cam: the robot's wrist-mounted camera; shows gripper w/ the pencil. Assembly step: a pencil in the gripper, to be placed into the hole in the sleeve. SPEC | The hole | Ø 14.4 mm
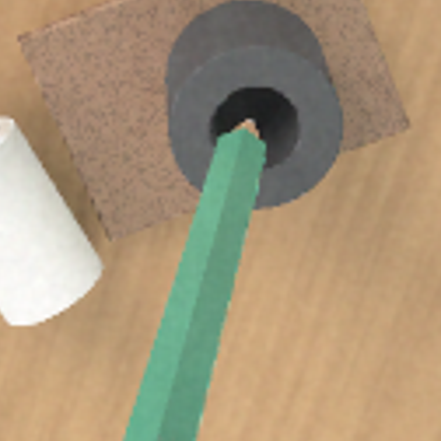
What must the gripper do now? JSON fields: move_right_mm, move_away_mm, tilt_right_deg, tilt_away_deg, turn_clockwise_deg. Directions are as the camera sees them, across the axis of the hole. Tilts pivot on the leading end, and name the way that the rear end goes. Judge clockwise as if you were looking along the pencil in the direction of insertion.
{"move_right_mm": 0.7, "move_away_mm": 2.2, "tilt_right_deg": 9, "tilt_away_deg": 2, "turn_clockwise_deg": 0}

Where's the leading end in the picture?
[249, 120]

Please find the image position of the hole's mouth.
[255, 129]

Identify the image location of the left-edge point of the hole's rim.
[211, 137]

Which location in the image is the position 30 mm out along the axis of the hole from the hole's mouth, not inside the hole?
[269, 202]

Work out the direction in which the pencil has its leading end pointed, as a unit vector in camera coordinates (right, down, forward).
[0.20, -0.35, 0.92]

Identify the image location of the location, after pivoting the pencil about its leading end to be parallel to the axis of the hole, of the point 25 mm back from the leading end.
[260, 179]

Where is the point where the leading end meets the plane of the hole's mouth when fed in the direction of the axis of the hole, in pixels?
[249, 117]

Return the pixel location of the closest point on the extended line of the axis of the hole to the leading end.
[256, 133]
